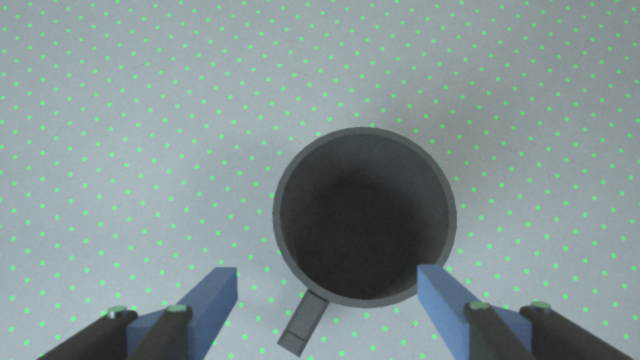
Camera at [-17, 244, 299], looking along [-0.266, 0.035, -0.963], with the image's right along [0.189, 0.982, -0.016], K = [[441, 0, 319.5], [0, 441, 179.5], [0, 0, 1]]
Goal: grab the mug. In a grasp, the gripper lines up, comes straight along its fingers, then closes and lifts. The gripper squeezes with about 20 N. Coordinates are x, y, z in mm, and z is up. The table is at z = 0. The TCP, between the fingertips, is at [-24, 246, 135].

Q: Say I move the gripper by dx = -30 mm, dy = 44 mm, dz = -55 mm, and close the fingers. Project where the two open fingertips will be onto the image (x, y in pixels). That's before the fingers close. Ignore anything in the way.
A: [337, 212] and [466, 210]

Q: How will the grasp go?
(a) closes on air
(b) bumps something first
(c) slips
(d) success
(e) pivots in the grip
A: d

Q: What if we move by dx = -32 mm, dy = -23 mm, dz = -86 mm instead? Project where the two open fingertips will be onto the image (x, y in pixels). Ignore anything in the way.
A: [218, 242] and [333, 240]

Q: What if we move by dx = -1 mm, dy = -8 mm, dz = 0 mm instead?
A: [214, 286] and [394, 284]
